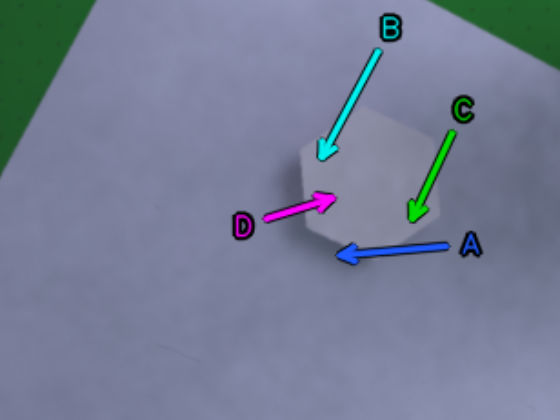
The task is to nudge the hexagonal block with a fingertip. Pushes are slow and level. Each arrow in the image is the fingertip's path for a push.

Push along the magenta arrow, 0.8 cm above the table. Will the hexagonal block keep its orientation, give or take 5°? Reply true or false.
true
